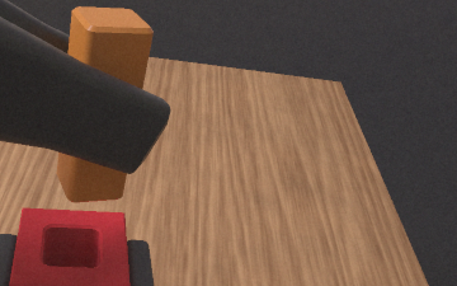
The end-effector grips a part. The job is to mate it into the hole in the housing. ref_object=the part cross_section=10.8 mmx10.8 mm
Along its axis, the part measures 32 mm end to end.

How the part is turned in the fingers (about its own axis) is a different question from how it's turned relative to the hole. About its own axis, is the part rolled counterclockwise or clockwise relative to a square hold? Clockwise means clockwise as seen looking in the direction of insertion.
Clockwise
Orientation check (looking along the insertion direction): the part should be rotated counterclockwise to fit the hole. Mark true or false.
False
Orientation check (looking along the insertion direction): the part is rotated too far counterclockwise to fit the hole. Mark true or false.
True
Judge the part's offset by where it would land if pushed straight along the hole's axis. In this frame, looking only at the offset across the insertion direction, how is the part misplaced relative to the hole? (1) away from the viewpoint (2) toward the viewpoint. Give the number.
1
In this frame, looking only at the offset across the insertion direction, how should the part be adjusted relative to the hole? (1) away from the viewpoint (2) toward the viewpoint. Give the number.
2
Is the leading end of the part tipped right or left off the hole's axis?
Left
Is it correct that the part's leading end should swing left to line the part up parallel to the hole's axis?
No
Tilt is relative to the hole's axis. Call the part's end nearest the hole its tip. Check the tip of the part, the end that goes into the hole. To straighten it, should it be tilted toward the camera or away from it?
Away from it
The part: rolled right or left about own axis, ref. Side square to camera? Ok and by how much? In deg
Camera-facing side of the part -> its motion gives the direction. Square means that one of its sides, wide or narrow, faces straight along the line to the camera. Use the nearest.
20° right
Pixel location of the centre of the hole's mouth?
(72, 244)
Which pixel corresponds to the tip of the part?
(88, 186)
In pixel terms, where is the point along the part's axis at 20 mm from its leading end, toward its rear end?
(102, 88)
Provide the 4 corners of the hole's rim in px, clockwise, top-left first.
(46, 224), (99, 227), (100, 266), (41, 263)
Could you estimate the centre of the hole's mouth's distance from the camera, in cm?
10.6 cm
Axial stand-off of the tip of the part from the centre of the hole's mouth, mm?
12.7 mm
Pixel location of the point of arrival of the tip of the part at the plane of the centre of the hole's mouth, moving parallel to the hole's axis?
(85, 235)
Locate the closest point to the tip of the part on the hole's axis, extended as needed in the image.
(74, 195)
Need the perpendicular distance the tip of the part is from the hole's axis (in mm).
3.9
